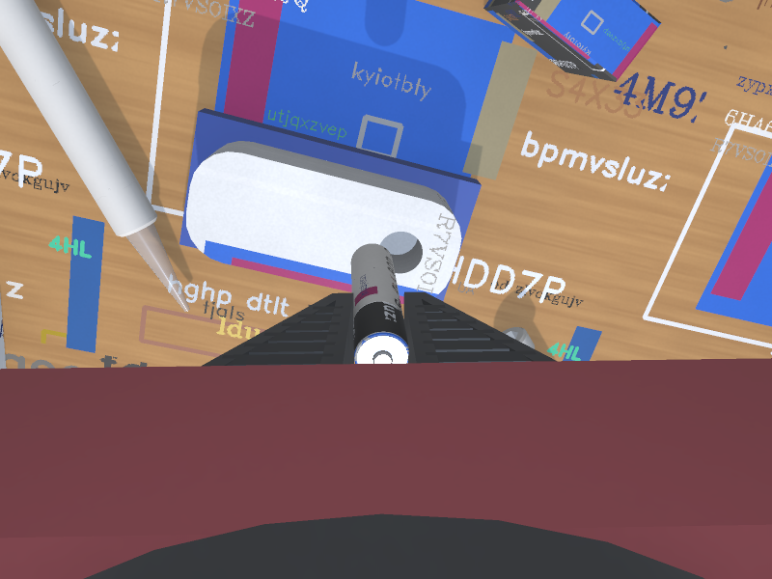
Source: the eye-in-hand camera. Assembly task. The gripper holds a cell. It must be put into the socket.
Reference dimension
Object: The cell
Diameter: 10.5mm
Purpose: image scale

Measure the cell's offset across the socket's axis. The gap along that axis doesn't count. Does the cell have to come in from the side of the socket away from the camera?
No
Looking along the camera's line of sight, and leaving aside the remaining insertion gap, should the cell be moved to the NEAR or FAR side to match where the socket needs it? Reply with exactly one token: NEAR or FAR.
FAR
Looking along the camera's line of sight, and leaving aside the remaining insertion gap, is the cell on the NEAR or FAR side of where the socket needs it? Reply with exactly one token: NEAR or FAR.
NEAR
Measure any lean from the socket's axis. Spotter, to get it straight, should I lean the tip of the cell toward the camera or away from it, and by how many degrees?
Away from the camera, 3°
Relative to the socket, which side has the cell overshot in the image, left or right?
Left
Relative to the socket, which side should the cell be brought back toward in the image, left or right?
Right
